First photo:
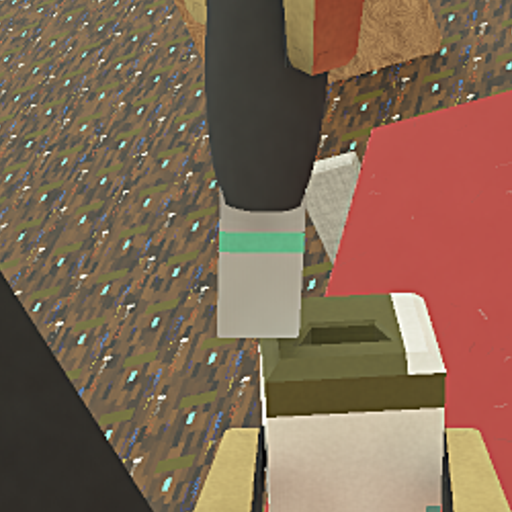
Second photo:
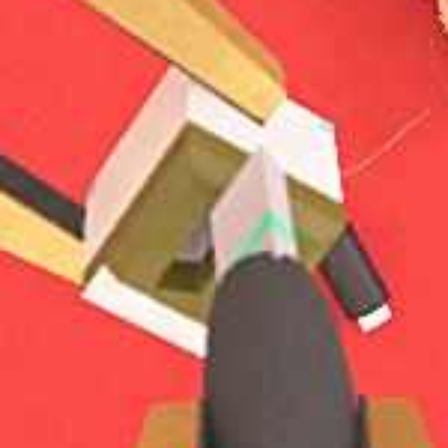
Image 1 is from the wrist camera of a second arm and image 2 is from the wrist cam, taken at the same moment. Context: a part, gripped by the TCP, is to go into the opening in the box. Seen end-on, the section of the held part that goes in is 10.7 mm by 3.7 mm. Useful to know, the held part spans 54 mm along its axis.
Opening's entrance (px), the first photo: (344, 332)
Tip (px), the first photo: (256, 332)
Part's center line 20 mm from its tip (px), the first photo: (262, 184)
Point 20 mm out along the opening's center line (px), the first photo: (343, 192)
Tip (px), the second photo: (249, 183)
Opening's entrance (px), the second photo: (200, 259)
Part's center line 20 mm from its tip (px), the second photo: (265, 302)
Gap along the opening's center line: 0.12 cm
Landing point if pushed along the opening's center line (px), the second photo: (249, 178)
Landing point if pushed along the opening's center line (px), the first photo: (257, 340)
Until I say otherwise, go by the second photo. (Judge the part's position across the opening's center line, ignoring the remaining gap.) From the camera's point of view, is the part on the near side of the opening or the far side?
The near side.
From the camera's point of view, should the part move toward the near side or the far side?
Toward the far side.
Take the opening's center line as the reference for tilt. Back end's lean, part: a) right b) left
a
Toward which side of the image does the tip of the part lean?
Left
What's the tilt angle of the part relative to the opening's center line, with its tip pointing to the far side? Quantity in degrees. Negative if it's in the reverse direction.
-7
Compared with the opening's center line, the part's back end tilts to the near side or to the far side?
Far side
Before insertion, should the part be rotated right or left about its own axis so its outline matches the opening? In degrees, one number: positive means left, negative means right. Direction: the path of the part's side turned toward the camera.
-3
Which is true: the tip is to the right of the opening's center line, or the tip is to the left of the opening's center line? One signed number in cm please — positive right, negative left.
0.58
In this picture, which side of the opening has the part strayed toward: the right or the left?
It has strayed toward the right.
